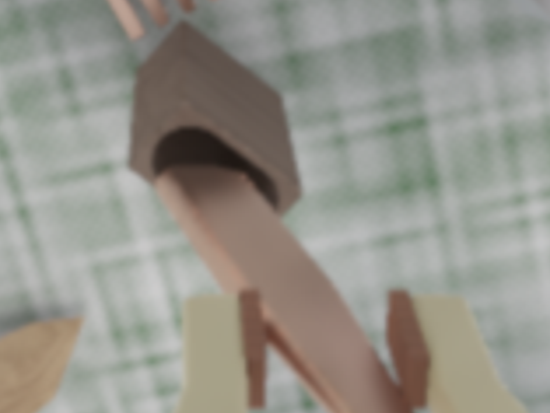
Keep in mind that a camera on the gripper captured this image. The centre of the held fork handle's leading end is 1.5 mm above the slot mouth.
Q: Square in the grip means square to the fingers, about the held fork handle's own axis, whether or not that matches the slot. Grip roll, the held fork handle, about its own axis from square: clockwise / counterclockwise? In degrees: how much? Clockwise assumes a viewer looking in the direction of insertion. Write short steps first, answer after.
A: Across its leading end, its midline runs from (166, 173) to (220, 174)
Square in the fingers, that would run from (165, 178) to (220, 170)
So it's rolled about 10° clockwise
So: Clockwise, 10 degrees

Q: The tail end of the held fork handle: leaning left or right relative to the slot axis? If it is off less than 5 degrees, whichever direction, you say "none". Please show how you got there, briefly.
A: Leading end at (193, 174)
50 mm back along its center line: (331, 358)
If it were straight, that would be at (199, 368)
The difference has a component of 133.2 px right
At about 8.65 px/mm, that's 133.2 / 8.65 = 15.4 mm
Its tail end leans asin(15.4 / 50) = 18° that way, so its leading end points left
So: Right

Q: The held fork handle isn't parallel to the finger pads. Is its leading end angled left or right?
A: Left

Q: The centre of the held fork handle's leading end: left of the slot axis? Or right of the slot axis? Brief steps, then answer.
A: Leading end at (193, 174), slot at (215, 180)
Gap along the axis ≈ 1.5 mm
Pushed straight in, it lands at (193, 169)
Its miss has a component of 21.7 px left
Scale that way ≈ 6.42 px/mm
Offset = 21.7 / 6.42 = 3.4 mm
So: Left

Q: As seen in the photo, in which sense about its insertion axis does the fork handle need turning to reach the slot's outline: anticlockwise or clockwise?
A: clockwise

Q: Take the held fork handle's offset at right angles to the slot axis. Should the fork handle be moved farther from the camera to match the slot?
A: Yes

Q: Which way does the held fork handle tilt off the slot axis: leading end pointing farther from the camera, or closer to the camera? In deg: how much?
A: Closer, 1 degree
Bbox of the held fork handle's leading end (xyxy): [166, 165, 220, 182]
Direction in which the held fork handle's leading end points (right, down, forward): [-0.31, -0.33, 0.89]
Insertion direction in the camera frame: [0.00, -0.34, 0.94]
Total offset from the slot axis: 3.9 mm
